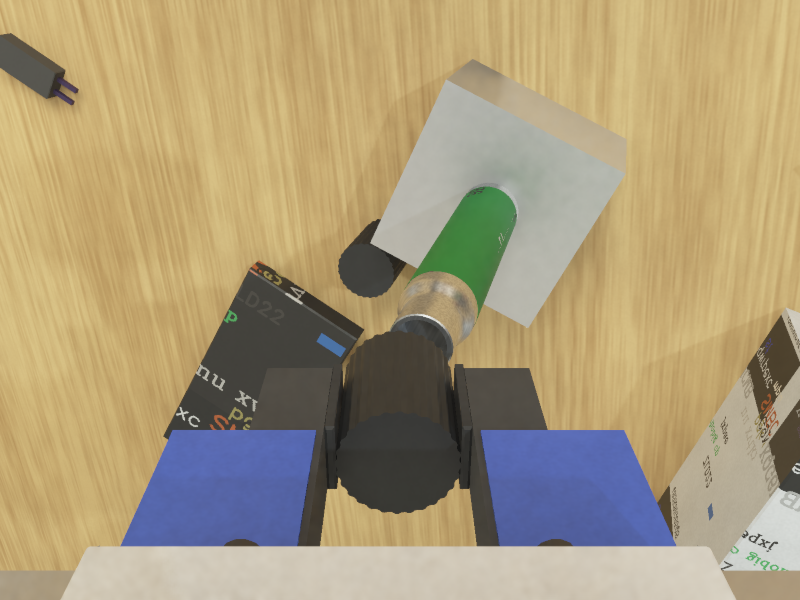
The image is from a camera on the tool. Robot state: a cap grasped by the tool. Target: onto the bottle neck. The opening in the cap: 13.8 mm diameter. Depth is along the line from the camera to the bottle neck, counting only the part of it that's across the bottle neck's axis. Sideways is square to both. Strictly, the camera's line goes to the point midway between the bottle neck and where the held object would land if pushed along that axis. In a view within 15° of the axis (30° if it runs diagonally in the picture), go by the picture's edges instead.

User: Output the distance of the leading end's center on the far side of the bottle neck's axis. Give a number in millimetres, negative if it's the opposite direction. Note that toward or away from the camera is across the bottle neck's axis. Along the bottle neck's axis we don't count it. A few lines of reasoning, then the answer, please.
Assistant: Leading end at (398, 377), bottle neck at (419, 344)
Gap along the axis ≈ 8.4 mm
Pushed straight on, it lands at (409, 355)
Its miss has a component of 13.8 px away from the camera
Scale that way ≈ 4.44 px/mm
Offset = 13.8 / 4.44 = 3.1 mm
Answer: 3.1

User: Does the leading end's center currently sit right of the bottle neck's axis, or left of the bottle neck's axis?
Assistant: left

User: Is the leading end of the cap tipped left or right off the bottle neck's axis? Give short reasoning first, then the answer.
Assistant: Leading end at (398, 377)
20 mm back along its center line: (398, 443)
If it were straight, that would be at (364, 440)
The difference has a component of 31.1 px right
At about 6.3 px/mm, that's 31.1 / 6.3 = 4.9 mm
Its tail end leans asin(4.9 / 20) = 14° that way, so its leading end points left
Answer: left
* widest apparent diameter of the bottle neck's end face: 68 px
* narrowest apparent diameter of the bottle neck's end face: 57 px
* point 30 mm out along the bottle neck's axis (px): (373, 435)
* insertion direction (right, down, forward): [0.27, -0.42, 0.87]
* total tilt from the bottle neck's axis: 15°
